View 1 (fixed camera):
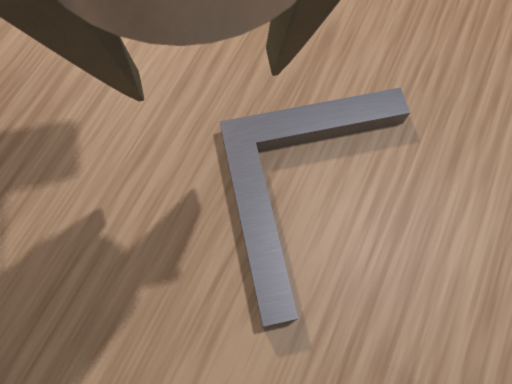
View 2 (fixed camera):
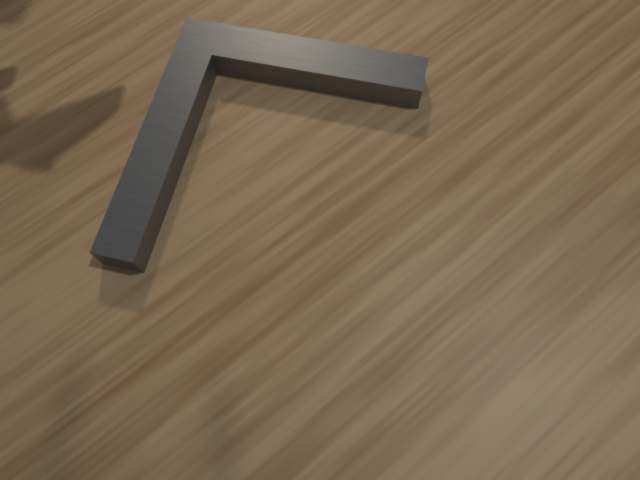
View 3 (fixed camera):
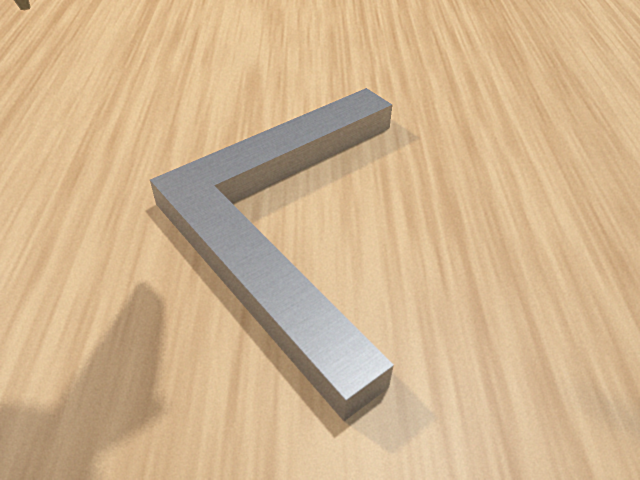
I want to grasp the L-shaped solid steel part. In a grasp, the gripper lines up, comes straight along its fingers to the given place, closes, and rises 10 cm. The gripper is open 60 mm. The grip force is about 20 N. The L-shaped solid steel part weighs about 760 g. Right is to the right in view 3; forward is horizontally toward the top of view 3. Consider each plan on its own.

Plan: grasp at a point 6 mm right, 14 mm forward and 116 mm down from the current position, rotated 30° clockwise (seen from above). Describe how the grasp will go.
It swings in the fingers, since they grip too far from its center of mass.

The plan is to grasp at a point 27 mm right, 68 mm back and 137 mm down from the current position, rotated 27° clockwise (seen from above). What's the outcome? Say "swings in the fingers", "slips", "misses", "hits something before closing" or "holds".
hits something before closing

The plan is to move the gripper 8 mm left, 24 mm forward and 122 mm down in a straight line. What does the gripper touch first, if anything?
The L-shaped solid steel part

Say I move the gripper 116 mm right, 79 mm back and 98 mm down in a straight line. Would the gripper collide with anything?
No.

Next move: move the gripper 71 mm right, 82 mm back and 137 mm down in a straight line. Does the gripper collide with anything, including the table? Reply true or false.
true
